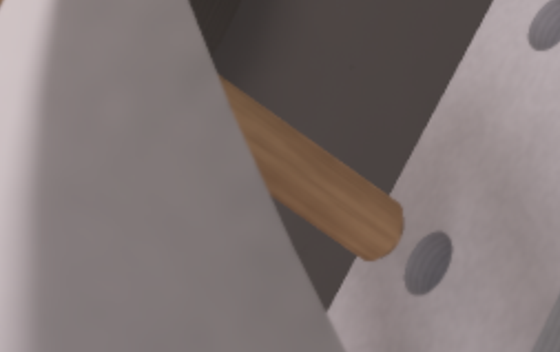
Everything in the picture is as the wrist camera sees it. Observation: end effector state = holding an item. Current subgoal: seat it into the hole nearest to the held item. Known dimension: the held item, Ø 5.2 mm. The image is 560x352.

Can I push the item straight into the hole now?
Yes. It's lined up and straight, so slide it straight in.

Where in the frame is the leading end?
(388,236)

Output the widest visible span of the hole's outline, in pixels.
70 px

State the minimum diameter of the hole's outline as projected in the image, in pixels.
40 px

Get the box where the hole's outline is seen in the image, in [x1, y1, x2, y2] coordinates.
[404, 231, 452, 295]

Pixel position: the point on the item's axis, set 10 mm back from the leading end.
(291,167)

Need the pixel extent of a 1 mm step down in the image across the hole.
13.0

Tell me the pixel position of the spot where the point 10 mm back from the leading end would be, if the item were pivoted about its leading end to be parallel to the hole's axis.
(290,168)

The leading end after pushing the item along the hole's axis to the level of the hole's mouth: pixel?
(427,263)
